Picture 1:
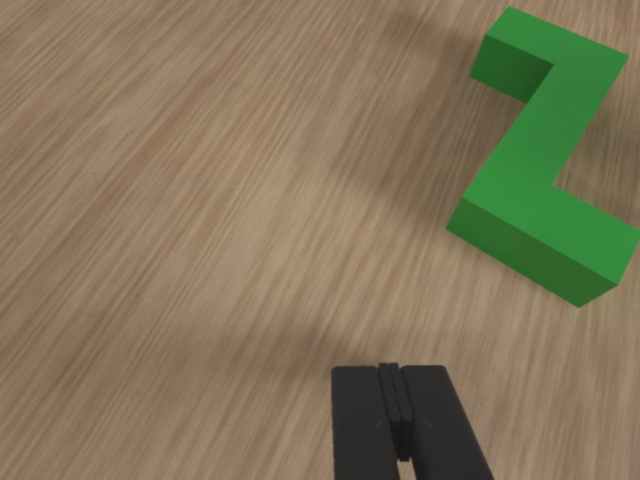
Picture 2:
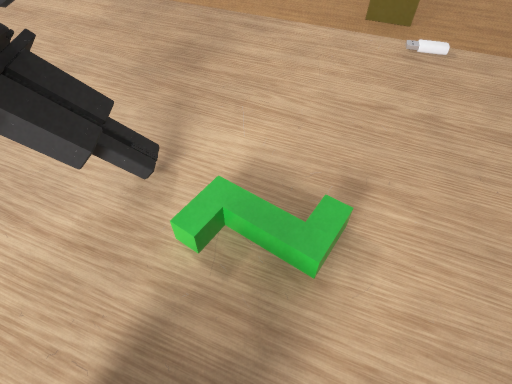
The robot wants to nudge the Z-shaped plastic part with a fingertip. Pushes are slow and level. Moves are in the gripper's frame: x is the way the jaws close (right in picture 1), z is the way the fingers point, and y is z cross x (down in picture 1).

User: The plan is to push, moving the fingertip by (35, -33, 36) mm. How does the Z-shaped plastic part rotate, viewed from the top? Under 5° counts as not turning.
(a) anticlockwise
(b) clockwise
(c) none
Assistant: c

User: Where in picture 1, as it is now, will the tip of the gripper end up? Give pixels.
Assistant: (496, 199)

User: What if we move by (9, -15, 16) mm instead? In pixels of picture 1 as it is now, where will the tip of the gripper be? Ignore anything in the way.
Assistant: (414, 291)

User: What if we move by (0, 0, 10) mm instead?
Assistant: (381, 356)
